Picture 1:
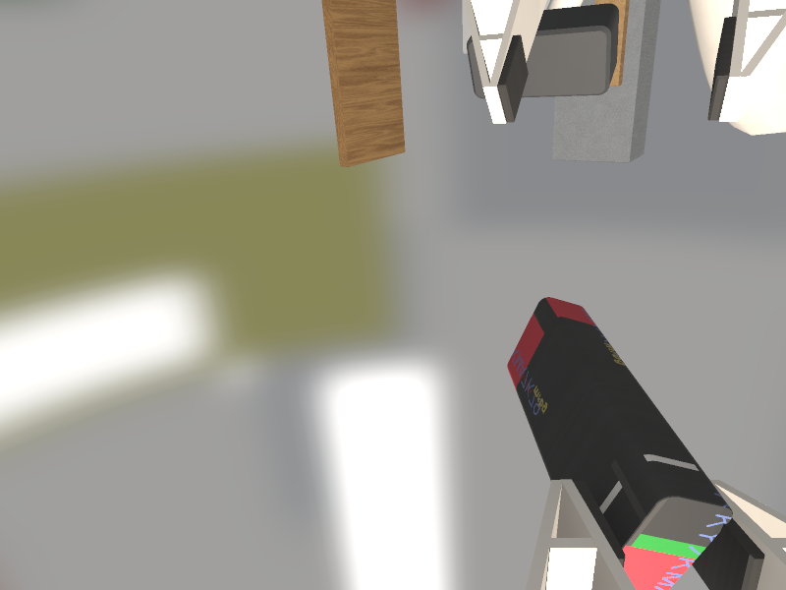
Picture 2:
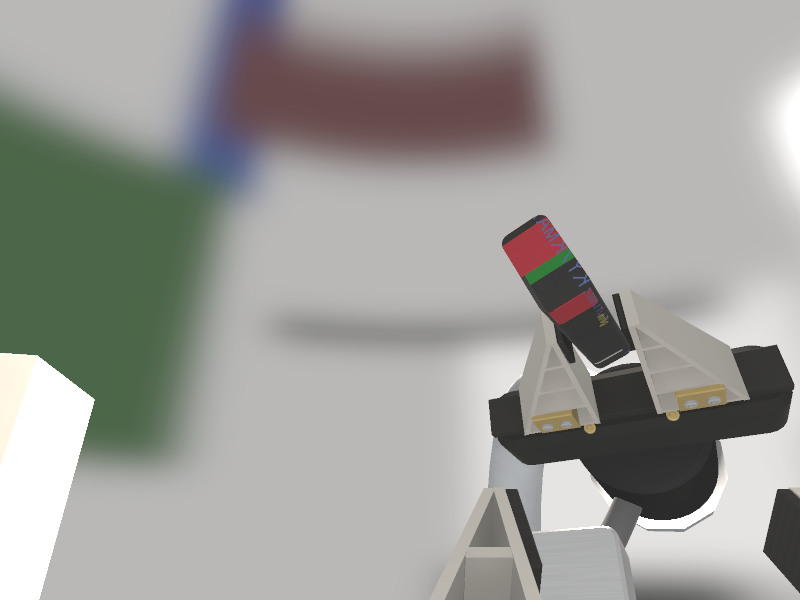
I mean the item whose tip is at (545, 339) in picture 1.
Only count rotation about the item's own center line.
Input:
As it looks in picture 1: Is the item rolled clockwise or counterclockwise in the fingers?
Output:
clockwise
